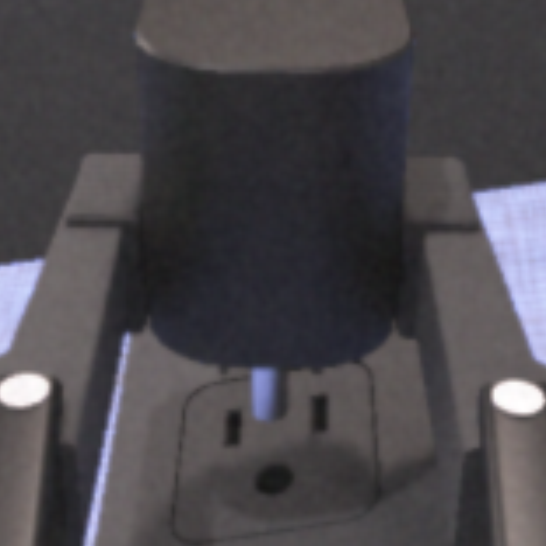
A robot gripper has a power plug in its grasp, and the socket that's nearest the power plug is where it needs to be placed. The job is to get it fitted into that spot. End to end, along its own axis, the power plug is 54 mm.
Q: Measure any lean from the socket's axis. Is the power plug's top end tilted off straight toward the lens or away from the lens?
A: Away from the lens, 2 degrees.

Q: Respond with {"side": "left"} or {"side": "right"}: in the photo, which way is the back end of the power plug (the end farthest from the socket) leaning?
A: {"side": "right"}

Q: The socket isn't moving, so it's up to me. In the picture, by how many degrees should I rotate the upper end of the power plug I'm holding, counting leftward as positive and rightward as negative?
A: 15°

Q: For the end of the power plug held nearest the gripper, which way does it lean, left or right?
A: right

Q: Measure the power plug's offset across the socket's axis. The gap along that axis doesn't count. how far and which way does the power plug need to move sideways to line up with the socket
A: 2 mm left

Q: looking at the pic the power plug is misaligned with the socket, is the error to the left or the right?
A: to the right

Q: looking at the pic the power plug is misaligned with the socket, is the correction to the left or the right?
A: to the left
